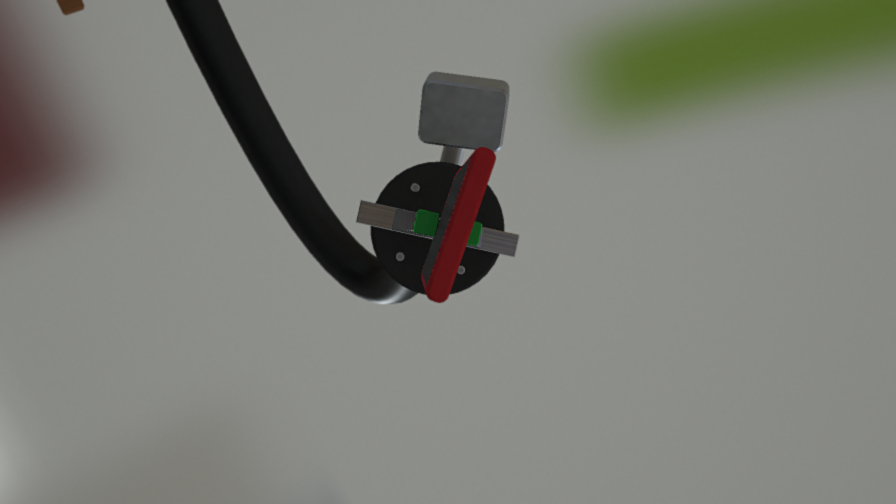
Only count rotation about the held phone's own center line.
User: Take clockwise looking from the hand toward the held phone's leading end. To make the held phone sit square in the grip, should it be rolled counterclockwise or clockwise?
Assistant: Clockwise
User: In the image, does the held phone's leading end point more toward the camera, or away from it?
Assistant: Toward
